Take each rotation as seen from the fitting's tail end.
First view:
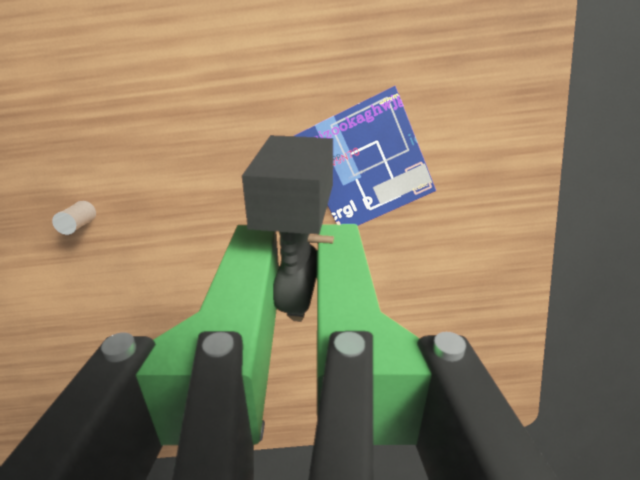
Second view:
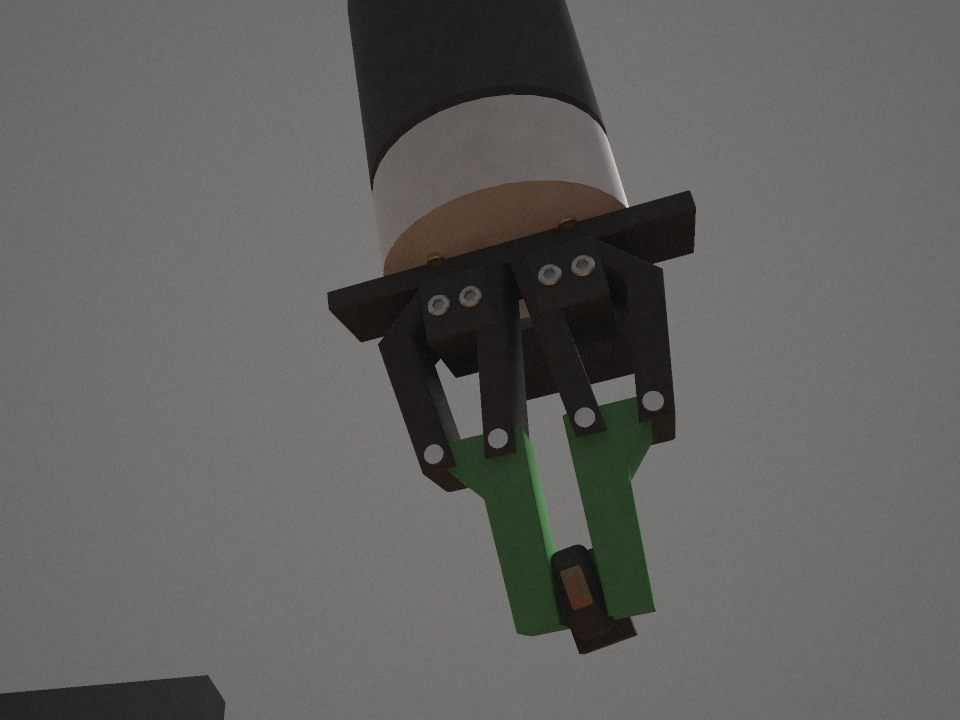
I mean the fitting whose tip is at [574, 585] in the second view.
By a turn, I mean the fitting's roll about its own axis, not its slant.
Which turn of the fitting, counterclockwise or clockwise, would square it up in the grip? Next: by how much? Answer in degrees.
8° counterclockwise
